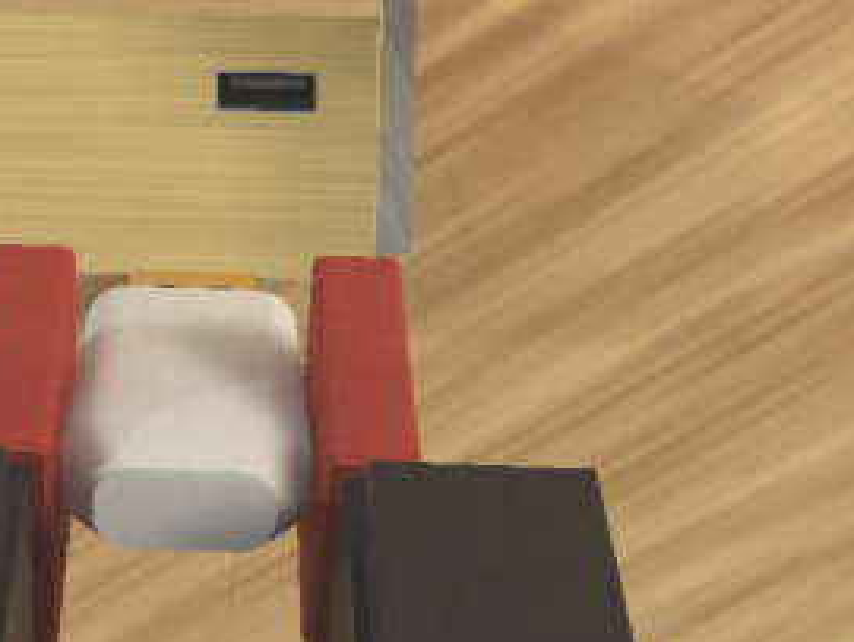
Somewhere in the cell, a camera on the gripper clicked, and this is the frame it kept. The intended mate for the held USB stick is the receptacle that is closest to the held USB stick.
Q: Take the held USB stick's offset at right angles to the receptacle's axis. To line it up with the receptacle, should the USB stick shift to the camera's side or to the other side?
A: the camera's side

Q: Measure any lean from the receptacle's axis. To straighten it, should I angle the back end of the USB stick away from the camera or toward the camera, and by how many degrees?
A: Away from the camera, 6.2 degrees

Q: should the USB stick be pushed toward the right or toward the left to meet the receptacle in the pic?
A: toward the right

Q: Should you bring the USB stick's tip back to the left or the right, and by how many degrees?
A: The right, 4.3°
